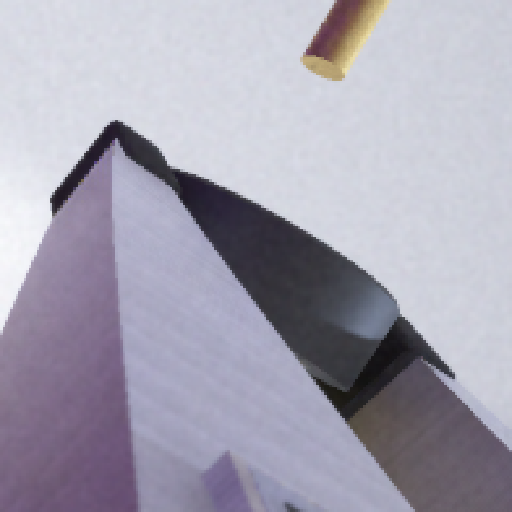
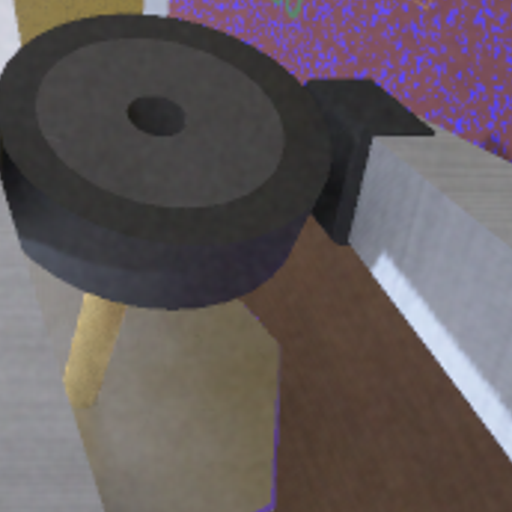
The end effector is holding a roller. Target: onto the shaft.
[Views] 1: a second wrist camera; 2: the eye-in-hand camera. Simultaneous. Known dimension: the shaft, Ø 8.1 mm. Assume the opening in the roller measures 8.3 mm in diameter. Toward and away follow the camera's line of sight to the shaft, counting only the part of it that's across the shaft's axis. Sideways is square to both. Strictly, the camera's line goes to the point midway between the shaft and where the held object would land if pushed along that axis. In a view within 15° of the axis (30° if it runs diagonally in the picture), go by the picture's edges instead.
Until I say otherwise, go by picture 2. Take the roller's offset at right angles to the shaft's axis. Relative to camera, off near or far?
Near
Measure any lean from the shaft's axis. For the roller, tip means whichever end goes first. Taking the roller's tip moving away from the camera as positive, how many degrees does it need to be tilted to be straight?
3°
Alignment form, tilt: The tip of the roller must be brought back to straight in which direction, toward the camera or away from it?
The tip must be brought back 3° away from the camera.
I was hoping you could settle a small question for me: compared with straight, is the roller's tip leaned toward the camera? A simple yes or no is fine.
Yes
